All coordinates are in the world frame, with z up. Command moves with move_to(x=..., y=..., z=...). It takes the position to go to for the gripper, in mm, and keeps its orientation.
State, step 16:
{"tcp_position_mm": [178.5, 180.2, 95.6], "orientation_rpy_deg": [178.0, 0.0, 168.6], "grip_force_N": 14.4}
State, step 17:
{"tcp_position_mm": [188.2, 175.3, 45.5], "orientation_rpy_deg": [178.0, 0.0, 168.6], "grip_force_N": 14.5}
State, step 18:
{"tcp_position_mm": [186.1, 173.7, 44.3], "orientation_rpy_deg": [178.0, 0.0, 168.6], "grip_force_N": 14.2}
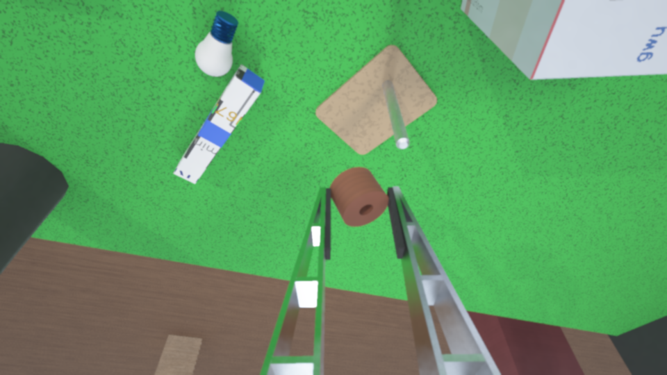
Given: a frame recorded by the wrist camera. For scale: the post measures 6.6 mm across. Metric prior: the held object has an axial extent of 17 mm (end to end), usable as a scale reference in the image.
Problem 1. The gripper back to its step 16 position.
move_to(x=178.5, y=180.2, z=95.6)
